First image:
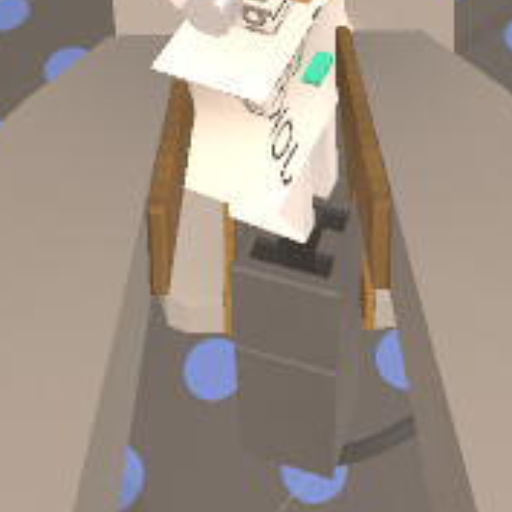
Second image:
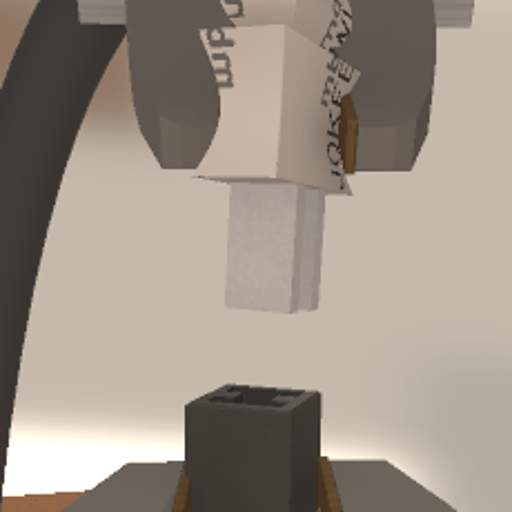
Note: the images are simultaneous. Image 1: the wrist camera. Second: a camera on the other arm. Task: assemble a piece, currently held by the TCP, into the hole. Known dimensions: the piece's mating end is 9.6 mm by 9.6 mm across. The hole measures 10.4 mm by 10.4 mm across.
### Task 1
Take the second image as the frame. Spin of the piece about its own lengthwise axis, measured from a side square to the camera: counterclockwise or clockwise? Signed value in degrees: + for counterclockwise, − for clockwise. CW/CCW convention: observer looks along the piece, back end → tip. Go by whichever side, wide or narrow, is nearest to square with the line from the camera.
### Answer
-25
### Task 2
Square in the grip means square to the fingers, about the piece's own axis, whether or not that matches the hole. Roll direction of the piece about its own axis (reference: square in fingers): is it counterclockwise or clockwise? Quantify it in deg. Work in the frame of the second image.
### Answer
clockwise, 26°
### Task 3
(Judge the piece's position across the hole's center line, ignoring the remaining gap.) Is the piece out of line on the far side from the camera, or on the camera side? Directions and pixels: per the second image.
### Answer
On the far side from the camera, 3.4 mm.
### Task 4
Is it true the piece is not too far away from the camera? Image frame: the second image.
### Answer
No
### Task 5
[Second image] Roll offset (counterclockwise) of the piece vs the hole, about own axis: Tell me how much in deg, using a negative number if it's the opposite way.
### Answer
-7
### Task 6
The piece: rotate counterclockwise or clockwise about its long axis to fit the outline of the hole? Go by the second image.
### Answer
counterclockwise
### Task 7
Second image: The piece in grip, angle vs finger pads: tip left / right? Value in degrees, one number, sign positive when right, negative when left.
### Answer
-3
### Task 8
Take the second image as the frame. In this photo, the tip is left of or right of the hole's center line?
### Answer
right
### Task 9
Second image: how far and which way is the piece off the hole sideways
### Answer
2.0 mm right
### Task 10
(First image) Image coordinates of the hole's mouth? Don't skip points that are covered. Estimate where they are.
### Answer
[300, 234]
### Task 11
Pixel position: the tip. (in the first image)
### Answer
[284, 199]
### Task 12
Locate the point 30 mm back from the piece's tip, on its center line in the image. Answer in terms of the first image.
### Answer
[269, 17]
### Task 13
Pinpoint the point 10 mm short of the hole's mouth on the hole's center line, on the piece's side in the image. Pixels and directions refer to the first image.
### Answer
[300, 183]
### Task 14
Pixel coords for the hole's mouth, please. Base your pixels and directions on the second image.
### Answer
[256, 396]
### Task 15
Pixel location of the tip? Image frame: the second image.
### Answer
[272, 309]
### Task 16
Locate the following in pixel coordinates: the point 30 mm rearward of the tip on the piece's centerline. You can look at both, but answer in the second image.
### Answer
[285, 80]
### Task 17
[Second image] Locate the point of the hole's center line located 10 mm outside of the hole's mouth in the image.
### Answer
[257, 322]
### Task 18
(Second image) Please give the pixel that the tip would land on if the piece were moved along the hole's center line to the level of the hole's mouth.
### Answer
[271, 391]
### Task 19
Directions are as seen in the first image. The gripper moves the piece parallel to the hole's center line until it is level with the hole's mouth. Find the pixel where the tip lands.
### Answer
[285, 257]
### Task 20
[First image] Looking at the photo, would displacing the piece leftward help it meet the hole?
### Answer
No
